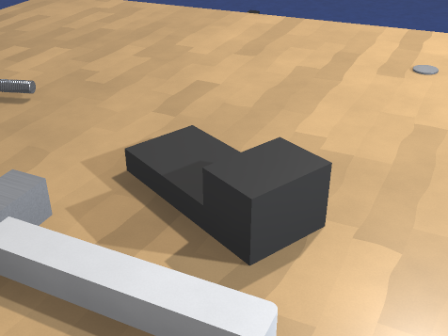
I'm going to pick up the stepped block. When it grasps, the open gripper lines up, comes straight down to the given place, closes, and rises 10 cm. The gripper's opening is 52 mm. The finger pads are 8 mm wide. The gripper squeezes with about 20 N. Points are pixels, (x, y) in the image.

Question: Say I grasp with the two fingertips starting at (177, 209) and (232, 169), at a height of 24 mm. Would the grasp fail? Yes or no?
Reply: Yes
